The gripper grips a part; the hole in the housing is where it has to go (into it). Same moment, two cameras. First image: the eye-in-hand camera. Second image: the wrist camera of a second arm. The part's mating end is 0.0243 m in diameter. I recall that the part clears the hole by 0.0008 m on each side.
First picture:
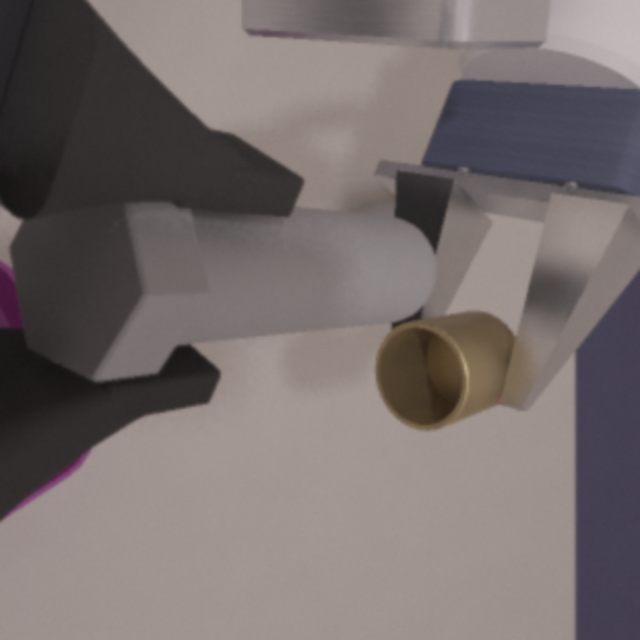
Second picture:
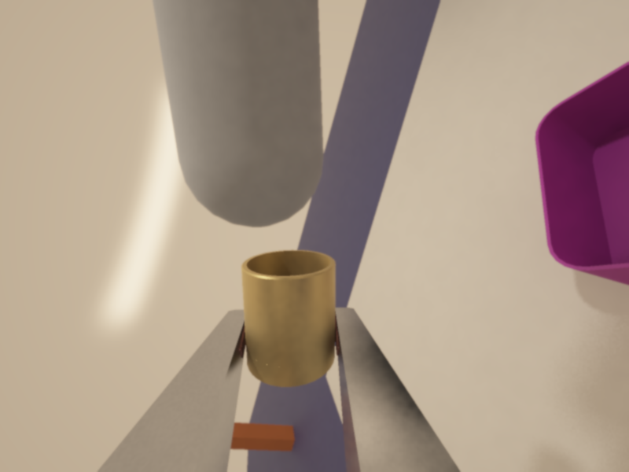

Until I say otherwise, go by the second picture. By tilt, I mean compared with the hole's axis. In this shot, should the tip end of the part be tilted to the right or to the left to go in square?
It should be tilted to the left.
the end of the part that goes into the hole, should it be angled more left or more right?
left
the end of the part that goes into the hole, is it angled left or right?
right
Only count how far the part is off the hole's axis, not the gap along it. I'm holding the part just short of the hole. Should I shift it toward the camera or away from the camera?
I should shift it away from the camera.
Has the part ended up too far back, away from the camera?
No
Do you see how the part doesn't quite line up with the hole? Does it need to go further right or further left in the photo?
It needs to go further right.
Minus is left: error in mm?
-6.2 mm
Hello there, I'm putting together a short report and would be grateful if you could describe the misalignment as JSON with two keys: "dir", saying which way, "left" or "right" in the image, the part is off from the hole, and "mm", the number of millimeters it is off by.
{"dir": "left", "mm": 6.2}
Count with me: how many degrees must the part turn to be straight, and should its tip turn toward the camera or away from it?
3 degrees, toward the camera.
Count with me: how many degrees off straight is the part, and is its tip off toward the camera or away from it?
3 degrees, away from the camera.
